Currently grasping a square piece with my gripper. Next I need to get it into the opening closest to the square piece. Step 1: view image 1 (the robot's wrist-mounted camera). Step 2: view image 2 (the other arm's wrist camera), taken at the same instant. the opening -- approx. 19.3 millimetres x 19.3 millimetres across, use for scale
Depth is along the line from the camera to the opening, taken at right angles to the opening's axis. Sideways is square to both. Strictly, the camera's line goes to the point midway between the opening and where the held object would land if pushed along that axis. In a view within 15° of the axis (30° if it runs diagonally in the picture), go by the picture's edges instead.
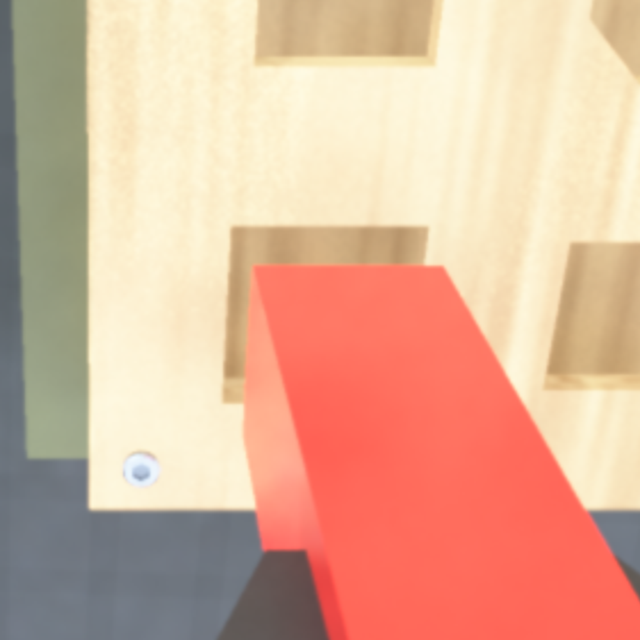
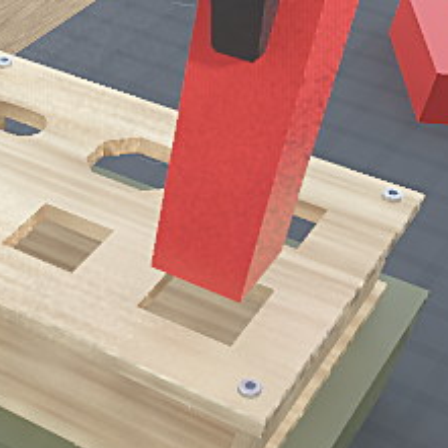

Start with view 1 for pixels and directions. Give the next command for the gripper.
It's lined up and straight, so slide it straight in.
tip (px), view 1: (339, 352)
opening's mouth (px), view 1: (321, 318)
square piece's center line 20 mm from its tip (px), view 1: (373, 451)
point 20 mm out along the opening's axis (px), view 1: (352, 405)
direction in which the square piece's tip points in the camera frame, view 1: [0.00, -0.54, 0.84]
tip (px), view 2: (216, 259)
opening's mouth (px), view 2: (206, 298)
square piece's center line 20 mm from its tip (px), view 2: (240, 160)
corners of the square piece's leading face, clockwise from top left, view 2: (194, 218), (281, 251), (239, 303), (150, 266)
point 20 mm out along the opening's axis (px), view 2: (228, 207)
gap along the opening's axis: 8.7 mm
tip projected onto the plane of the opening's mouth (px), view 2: (207, 296)
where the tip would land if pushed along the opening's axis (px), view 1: (326, 317)
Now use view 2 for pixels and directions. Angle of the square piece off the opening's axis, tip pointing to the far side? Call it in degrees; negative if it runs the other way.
0
